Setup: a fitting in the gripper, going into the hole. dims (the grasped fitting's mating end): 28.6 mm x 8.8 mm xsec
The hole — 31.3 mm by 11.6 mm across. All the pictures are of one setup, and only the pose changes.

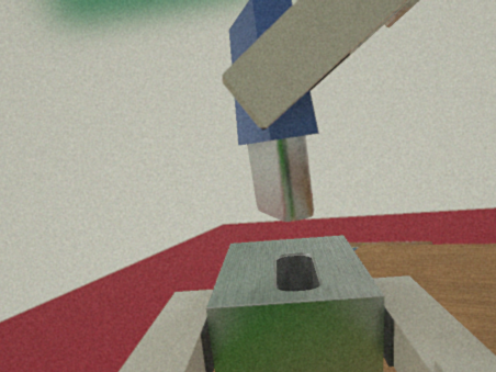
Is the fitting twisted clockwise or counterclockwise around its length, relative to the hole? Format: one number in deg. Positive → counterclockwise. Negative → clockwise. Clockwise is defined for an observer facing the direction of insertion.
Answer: 19

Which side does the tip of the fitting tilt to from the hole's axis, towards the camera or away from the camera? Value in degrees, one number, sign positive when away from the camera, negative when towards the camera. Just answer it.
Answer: -1

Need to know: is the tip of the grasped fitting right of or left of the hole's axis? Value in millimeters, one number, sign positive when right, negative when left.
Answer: -3
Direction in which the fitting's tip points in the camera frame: [0.14, 0.94, 0.30]

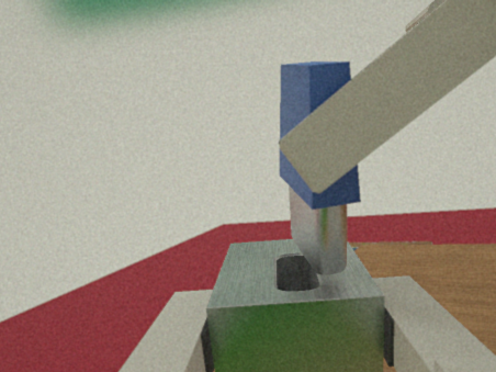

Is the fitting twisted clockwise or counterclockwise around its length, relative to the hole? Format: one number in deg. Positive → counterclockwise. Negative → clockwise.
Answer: 13

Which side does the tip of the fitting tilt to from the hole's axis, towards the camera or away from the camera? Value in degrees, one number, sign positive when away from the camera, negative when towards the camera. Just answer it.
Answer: 10

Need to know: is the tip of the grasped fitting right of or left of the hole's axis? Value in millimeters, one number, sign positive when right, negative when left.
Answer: 6
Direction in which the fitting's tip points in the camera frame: [0.08, 0.88, 0.47]

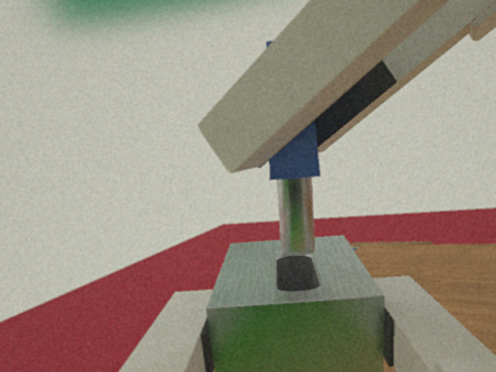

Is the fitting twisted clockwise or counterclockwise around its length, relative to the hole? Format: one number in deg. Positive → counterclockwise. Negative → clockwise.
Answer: 0

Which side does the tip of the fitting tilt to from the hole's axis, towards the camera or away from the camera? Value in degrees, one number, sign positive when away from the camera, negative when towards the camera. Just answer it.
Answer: 0

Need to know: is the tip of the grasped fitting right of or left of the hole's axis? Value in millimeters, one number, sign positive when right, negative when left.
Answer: 1
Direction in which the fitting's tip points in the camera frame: [0.07, 0.95, 0.31]

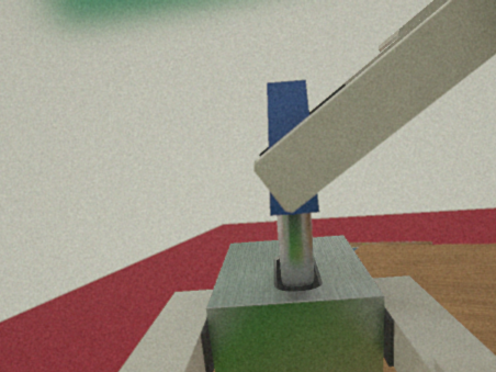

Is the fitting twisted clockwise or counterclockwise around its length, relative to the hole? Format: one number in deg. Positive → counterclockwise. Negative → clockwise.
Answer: 0

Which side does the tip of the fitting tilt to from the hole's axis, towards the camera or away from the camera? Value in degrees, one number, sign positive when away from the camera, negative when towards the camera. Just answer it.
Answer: 0

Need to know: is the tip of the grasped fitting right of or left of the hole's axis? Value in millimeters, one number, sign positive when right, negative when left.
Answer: 0
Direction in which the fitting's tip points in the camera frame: [0.07, 0.95, 0.32]

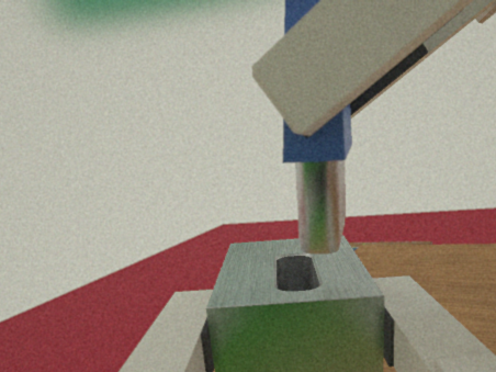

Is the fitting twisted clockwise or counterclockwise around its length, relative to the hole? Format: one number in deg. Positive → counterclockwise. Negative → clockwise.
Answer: -13

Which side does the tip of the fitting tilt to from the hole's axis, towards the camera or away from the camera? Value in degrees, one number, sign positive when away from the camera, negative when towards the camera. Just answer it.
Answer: 3

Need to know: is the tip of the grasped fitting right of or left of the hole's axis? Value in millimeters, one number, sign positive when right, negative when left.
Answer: 8
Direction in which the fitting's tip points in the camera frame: [0.07, 0.93, 0.36]

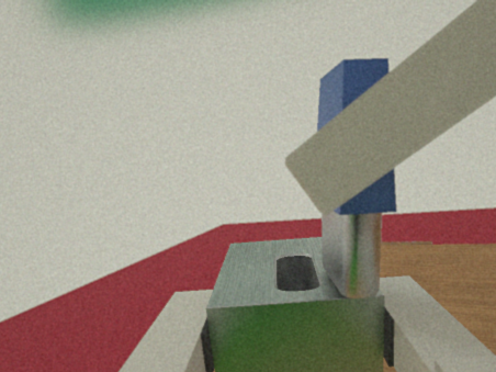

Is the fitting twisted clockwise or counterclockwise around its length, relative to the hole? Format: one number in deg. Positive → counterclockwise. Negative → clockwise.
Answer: 5

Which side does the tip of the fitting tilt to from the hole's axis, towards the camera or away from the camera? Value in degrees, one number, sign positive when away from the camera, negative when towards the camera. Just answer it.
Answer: -2

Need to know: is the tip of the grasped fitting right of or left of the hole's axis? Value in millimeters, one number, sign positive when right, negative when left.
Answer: 14
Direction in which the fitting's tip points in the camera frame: [0.04, 0.96, 0.29]
